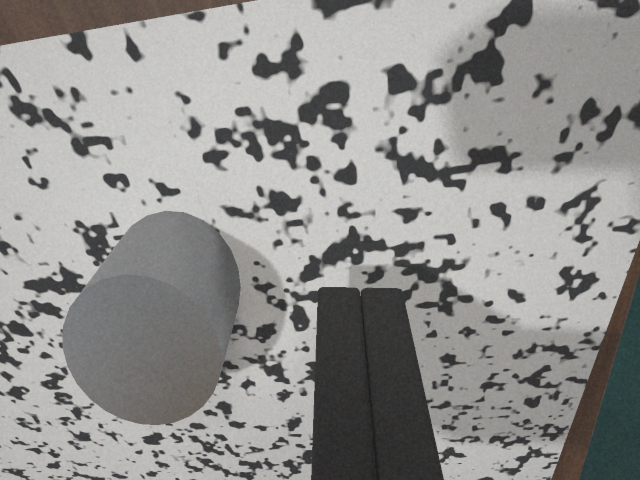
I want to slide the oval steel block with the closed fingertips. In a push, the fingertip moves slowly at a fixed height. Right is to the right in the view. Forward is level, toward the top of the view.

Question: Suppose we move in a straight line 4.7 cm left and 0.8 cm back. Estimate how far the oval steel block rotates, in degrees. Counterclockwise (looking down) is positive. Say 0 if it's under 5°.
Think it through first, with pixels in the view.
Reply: The push goes from [358, 304] to [200, 321].
In the view, it goes mostly left.
The center of mass is at [161, 323]. Projected to the push's height, it's at [158, 328].
The push's line passes through the center of mass.
Pushing left, through the center of mass, slides it with almost no turn.
Answer: 0

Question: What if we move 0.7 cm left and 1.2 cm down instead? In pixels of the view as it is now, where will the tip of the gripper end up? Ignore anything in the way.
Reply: [332, 277]

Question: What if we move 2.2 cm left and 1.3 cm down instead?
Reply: [285, 274]
